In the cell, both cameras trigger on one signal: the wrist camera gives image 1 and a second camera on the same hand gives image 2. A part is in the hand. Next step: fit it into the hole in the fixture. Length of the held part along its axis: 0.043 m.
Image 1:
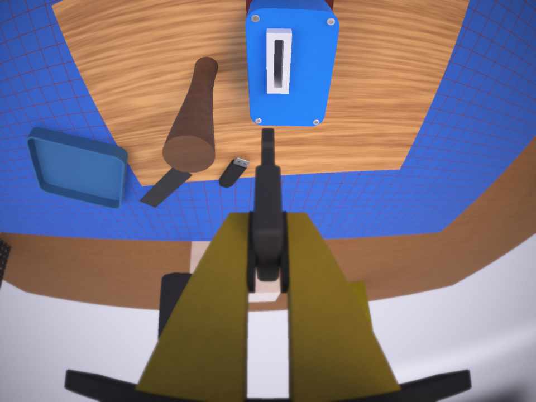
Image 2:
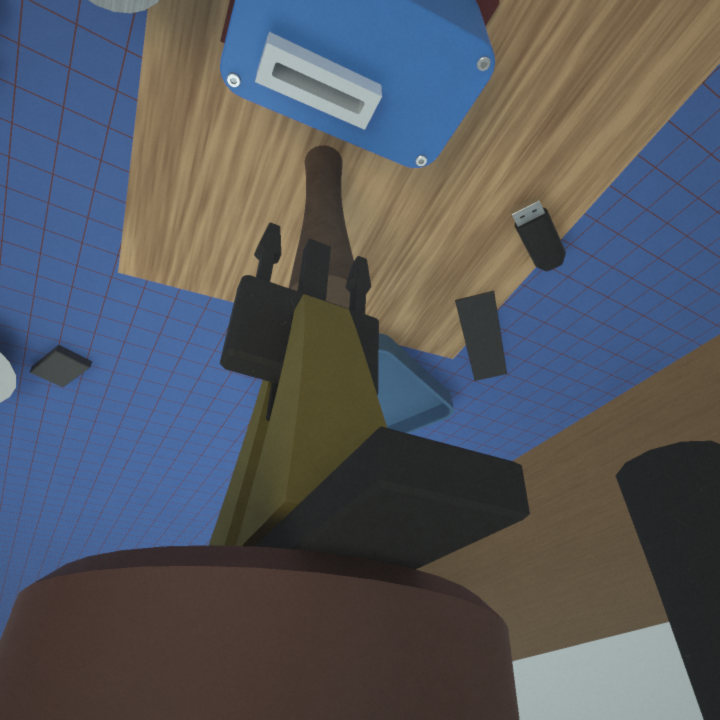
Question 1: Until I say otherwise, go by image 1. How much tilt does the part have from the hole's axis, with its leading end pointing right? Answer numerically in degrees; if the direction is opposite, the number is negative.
-1

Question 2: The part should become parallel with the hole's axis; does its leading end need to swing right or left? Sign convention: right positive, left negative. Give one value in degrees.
1
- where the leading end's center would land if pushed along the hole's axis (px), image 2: [323, 107]
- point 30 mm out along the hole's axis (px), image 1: [279, 94]
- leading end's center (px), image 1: [268, 156]

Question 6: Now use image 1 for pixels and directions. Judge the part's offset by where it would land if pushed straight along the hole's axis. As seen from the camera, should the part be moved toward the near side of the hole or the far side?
near
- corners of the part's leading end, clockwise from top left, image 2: [269, 221], [367, 259], [361, 269], [264, 234]
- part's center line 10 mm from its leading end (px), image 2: [314, 273]

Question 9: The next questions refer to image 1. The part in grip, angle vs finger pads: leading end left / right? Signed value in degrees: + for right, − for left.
0
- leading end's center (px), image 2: [317, 246]
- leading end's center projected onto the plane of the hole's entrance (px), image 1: [269, 70]

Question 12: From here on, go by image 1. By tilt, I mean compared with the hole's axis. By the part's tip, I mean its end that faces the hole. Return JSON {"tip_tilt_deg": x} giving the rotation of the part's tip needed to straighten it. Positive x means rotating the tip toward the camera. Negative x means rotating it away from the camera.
{"tip_tilt_deg": 3}

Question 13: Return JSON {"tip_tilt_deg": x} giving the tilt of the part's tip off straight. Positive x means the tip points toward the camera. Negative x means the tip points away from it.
{"tip_tilt_deg": -3}
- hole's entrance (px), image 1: [278, 65]
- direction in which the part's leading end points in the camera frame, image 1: [0.00, -0.80, 0.60]
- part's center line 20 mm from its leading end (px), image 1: [268, 198]
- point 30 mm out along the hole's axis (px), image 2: [316, 143]
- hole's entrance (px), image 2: [319, 89]

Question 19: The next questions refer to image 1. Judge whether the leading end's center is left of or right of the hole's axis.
left

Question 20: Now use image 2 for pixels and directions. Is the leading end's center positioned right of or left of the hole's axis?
right
